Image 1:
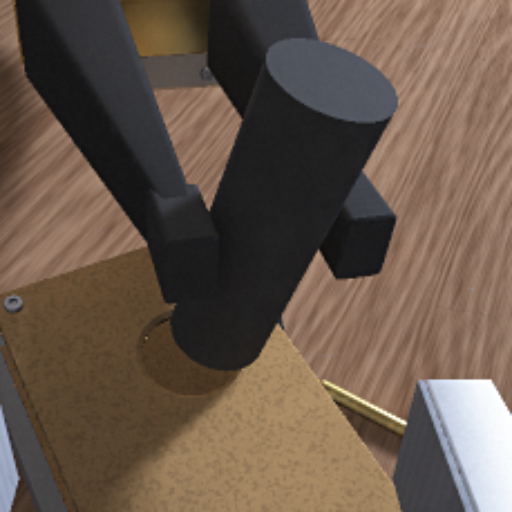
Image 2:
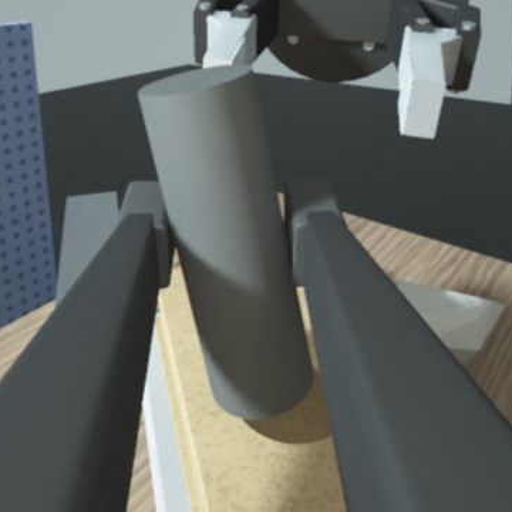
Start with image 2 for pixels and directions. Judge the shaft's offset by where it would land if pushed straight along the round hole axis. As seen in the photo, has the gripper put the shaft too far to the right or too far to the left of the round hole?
It has put it too far to the left.
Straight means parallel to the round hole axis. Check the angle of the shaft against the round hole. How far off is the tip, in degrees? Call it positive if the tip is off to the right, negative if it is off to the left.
+10.6°
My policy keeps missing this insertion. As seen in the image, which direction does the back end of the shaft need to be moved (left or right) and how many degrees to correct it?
Right, 10.6 degrees
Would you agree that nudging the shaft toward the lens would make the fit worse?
Yes
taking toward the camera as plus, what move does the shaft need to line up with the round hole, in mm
-2 mm
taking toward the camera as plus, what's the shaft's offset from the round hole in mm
+2 mm
